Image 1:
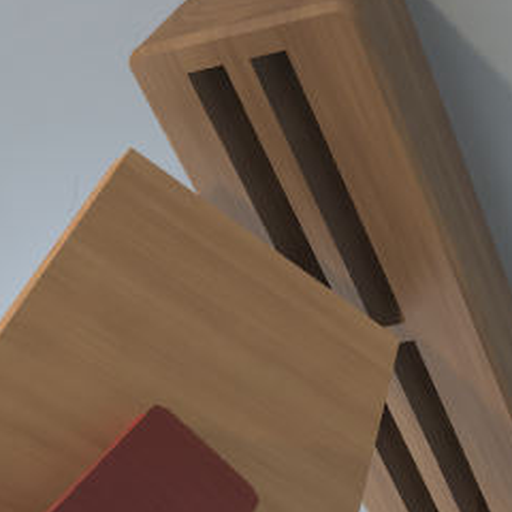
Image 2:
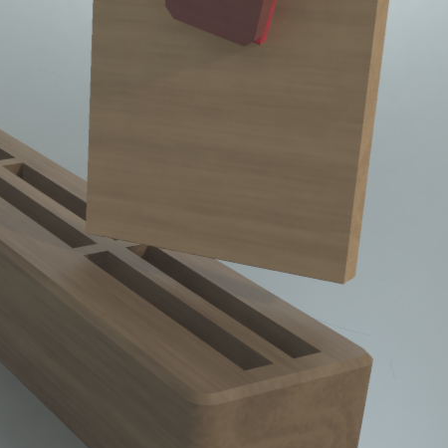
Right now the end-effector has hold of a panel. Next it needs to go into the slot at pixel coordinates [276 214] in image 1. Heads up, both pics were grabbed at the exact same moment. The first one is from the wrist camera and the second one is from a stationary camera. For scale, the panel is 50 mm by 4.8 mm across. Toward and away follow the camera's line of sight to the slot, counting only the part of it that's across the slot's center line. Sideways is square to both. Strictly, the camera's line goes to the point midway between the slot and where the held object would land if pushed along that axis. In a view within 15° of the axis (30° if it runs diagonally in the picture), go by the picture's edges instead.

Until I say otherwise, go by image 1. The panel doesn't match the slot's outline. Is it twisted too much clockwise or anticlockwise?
anticlockwise
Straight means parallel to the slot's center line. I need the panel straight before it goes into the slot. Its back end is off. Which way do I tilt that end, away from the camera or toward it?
Toward the camera.
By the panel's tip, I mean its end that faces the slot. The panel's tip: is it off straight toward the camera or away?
Toward, by 6°.
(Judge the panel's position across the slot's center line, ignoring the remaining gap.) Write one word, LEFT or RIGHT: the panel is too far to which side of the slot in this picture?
RIGHT
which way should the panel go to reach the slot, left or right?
left
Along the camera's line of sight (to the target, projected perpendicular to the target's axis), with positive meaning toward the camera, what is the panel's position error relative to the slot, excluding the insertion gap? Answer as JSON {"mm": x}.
{"mm": -3.8}
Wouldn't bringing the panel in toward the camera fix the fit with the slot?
Yes
